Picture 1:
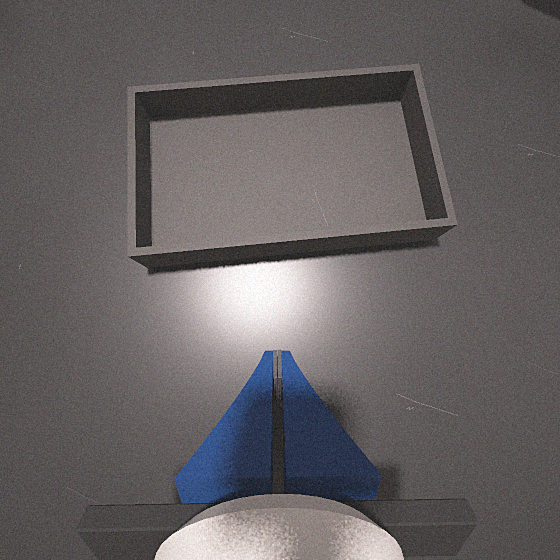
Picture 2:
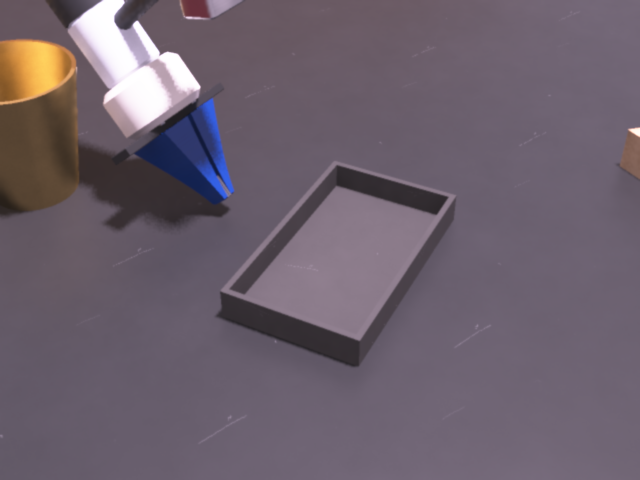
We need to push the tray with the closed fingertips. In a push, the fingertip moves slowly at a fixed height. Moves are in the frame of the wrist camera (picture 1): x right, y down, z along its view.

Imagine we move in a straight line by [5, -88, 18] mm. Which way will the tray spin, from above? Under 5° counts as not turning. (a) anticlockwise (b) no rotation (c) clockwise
b
